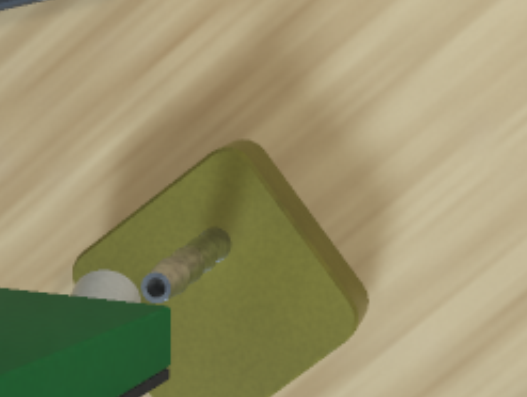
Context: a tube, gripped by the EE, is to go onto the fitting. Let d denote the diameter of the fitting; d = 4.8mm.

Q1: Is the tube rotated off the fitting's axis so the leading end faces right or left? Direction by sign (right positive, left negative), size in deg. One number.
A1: -9

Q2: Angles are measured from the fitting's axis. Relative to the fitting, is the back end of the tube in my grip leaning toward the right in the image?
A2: Yes

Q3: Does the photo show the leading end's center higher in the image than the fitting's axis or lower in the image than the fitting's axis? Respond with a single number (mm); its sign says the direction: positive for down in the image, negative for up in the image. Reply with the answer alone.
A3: -0.6

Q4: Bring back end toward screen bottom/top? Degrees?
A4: Toward screen top, 19°

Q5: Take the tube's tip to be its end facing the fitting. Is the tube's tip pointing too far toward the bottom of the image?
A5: No

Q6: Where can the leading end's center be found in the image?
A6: (106, 298)

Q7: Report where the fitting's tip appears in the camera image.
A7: (156, 287)

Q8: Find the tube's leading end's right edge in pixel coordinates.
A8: (140, 296)

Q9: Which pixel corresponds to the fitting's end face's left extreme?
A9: (141, 287)

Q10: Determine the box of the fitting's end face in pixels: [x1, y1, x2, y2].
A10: [141, 272, 170, 303]

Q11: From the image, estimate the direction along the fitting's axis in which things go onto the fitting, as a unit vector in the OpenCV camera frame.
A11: [0.17, 0.00, 0.99]

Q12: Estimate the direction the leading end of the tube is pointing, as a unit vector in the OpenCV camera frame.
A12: [0.00, -0.33, 0.94]

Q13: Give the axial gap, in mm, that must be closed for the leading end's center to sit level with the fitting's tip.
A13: 7.6 mm

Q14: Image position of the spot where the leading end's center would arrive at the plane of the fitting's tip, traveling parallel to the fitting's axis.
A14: (131, 281)
